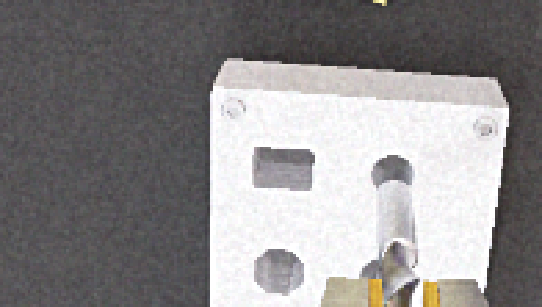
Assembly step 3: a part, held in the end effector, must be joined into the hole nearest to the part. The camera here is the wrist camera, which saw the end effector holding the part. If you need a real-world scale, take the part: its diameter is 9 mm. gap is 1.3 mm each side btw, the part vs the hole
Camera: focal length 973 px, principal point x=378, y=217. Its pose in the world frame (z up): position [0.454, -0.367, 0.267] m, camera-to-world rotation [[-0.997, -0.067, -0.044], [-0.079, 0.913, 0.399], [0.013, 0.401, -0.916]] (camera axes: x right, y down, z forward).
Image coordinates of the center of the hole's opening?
x=392, y=176
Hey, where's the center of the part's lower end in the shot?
x=393, y=195
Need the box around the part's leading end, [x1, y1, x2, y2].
[379, 182, 408, 208]
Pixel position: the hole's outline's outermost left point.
x=370, y=178
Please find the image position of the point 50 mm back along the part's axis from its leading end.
x=400, y=290
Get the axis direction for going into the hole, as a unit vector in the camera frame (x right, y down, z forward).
[-0.01, -0.40, 0.92]
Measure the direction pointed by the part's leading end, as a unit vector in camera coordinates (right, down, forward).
[-0.01, -0.40, 0.92]
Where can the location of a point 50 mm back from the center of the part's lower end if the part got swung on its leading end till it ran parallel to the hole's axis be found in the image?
x=400, y=290
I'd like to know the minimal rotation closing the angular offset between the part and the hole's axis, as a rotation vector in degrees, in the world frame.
[0, 0, 0]
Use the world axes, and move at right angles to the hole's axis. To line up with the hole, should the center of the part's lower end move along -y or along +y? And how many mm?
+y, 1.0 mm
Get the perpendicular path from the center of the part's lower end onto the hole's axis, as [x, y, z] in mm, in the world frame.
[-0.2, 1.0, 0.0]
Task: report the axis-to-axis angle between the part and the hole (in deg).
0 deg
